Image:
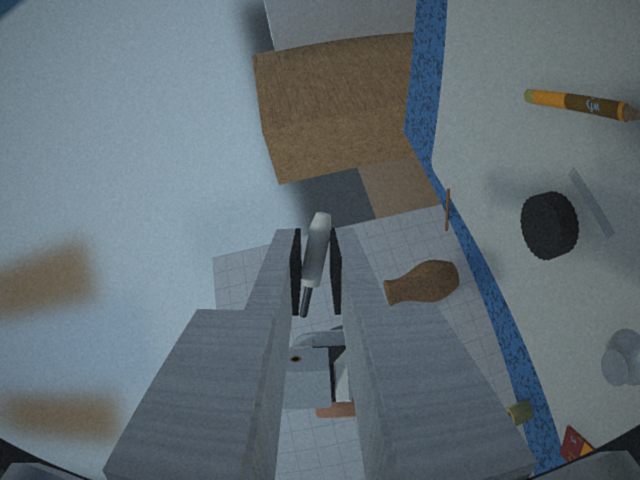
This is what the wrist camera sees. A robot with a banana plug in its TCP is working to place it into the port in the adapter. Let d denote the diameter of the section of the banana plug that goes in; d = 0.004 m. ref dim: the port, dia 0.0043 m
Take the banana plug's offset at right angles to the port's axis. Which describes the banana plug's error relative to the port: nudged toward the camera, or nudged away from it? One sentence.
It's nudged toward the camera.

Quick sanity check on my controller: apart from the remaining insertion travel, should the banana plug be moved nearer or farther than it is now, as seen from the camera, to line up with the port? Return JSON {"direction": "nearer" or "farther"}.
{"direction": "farther"}

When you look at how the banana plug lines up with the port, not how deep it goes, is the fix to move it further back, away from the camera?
Yes

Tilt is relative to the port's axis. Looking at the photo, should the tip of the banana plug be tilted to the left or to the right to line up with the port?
To the right.

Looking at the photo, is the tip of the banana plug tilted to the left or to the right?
To the left.

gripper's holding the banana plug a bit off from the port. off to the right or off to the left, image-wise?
to the right

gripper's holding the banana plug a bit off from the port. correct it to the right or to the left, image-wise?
to the left

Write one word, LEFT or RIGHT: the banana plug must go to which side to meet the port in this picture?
LEFT
